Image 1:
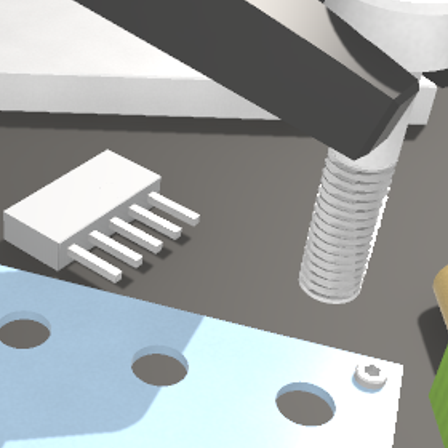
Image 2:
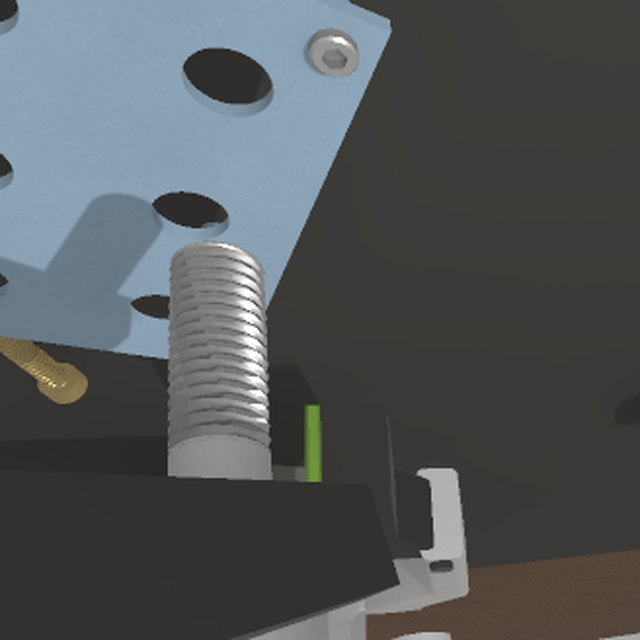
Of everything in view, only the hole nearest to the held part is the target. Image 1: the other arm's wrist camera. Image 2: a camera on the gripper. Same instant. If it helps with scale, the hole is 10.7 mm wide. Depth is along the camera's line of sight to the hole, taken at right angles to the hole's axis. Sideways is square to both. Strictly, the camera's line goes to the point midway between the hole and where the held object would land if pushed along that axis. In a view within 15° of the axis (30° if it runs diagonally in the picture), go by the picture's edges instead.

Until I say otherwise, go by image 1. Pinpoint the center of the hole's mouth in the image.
x=305, y=403
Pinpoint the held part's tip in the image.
x=328, y=285
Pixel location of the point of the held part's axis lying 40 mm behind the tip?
x=388, y=51
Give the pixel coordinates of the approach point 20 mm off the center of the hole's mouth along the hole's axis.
x=327, y=320
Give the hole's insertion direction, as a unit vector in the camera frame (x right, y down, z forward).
[-0.04, 0.76, 0.65]
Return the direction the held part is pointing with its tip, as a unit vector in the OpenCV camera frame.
[-0.04, 0.77, 0.64]
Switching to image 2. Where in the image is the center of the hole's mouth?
x=228, y=83
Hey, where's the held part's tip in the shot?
x=218, y=266
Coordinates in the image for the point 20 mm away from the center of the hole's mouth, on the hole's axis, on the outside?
x=230, y=204
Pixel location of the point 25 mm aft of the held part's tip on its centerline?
x=220, y=459
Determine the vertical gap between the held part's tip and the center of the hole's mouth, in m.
0.028 m
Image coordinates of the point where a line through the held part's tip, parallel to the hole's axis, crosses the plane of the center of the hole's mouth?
x=217, y=89
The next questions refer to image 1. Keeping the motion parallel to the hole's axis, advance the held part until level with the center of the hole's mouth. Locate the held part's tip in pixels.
x=298, y=407
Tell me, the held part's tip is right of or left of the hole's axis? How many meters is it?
Left, 0.001 m
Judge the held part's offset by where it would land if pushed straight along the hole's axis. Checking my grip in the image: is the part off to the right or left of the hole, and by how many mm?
Left, 1 mm
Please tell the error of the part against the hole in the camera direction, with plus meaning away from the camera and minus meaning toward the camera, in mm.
-1 mm
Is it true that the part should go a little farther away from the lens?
Yes
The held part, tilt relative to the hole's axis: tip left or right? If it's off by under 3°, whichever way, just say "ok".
ok
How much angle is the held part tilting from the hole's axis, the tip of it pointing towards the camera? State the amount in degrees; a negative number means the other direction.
1
